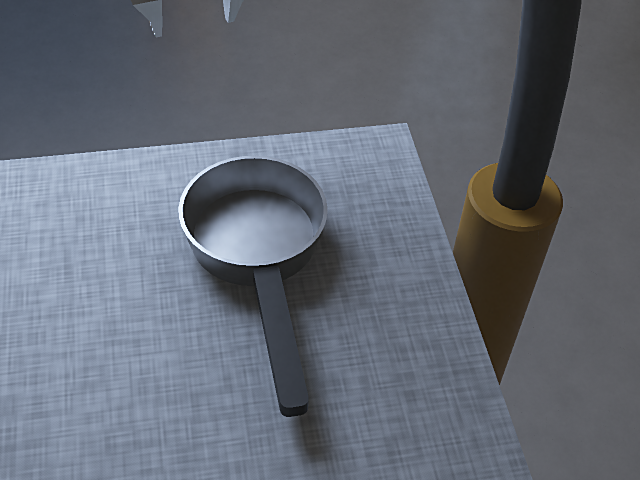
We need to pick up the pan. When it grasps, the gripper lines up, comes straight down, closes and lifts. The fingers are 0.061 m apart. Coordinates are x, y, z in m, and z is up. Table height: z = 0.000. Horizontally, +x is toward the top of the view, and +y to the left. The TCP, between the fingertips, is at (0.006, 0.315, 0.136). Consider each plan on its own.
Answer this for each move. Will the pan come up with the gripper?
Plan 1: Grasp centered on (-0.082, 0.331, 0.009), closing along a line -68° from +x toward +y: No.
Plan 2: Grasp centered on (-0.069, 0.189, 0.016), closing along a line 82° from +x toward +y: No.
